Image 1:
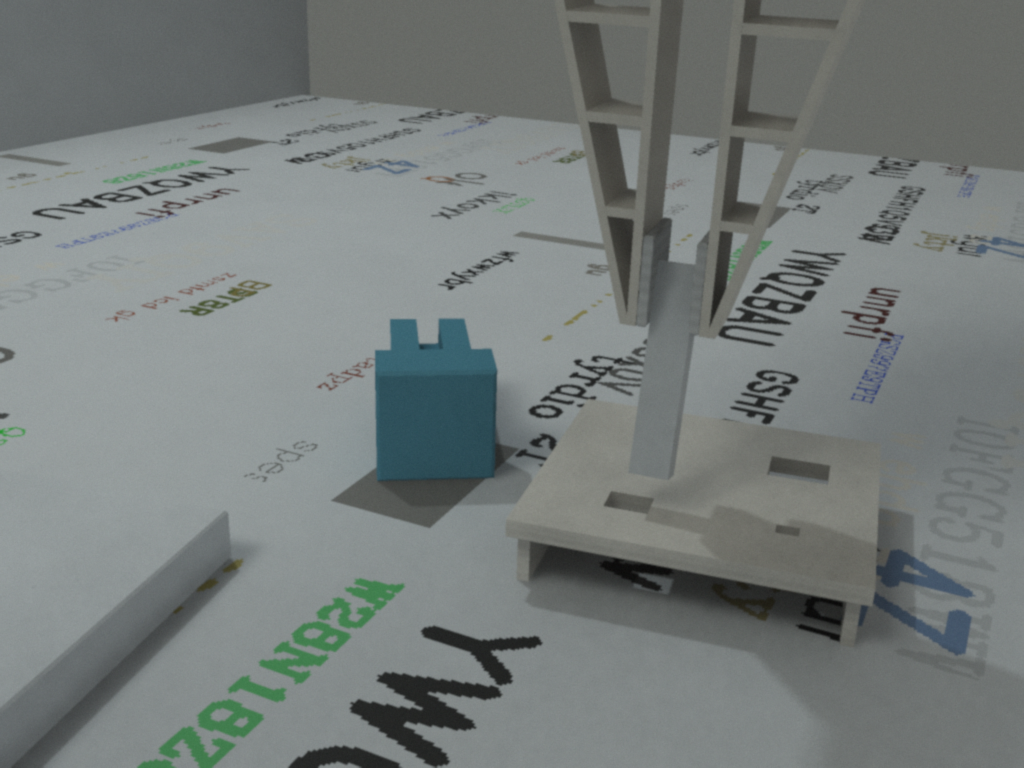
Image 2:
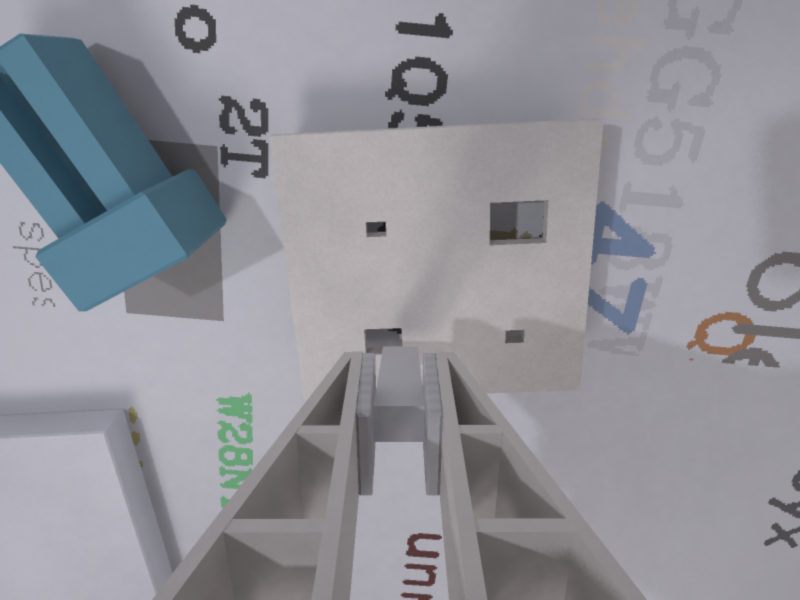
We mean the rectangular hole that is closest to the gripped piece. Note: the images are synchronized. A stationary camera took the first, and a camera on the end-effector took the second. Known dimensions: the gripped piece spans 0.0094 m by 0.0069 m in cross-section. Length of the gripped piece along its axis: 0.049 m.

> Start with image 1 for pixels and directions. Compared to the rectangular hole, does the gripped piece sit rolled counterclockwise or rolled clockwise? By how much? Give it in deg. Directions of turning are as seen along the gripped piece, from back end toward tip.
3° clockwise
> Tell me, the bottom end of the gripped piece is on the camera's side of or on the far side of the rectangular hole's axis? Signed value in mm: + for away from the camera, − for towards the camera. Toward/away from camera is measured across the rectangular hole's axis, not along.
-1.8
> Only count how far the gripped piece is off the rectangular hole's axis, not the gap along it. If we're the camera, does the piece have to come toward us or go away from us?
away from us
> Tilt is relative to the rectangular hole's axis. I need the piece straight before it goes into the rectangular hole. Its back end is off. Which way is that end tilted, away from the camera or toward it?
Away from the camera.
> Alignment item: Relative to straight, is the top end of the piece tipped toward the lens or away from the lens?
The top end is tipped 14° away from the lens.
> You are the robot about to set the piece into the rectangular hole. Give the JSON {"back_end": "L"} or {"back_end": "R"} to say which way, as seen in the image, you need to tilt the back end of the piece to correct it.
{"back_end": "L"}
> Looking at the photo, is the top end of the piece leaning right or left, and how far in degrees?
Right, 3°
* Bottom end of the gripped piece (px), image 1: [651, 474]
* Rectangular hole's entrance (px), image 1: [629, 502]
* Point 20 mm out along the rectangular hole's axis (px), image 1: [635, 426]
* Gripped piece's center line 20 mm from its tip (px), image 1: [663, 390]
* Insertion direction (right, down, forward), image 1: [-0.03, 0.92, 0.38]
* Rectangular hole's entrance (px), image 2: [383, 341]
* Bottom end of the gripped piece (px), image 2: [400, 359]
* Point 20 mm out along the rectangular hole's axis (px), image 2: [380, 377]
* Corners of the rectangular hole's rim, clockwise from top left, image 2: [363, 329], [401, 327], [402, 353], [365, 354]
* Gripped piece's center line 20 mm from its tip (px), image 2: [399, 379]
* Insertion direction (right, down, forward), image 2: [0.01, -0.39, 0.92]
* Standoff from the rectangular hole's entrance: 8.9 mm
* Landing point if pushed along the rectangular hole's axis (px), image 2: [400, 344]
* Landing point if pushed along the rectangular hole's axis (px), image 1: [648, 507]
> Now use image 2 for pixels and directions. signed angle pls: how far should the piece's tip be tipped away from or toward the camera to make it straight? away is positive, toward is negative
-15°
